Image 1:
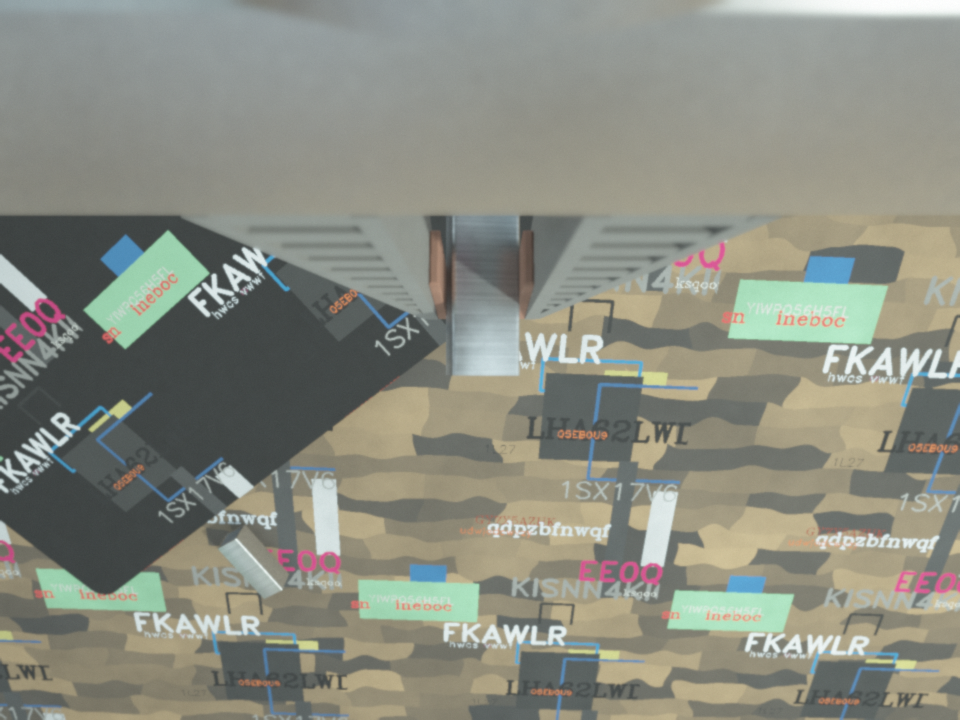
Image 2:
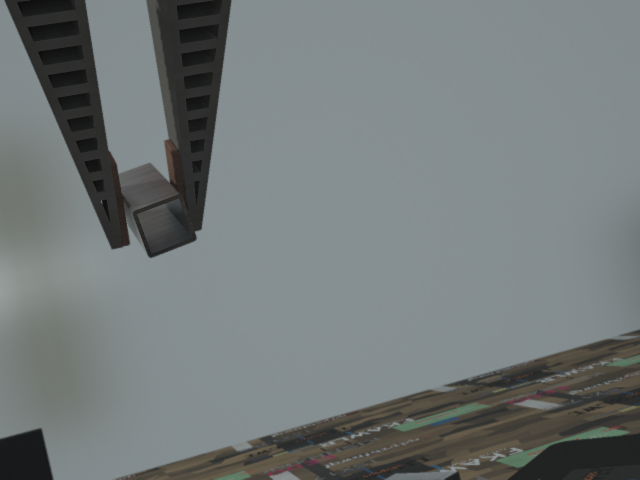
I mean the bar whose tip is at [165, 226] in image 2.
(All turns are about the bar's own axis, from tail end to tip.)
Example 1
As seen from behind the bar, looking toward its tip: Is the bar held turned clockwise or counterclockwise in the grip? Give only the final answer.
Clockwise
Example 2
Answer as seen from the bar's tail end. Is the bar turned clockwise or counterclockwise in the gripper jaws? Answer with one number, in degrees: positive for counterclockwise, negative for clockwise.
-9
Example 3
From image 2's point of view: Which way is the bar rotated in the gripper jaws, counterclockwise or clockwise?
Counterclockwise
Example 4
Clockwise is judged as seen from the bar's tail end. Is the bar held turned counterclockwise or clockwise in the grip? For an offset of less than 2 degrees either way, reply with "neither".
Clockwise
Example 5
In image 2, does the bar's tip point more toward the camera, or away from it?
Toward
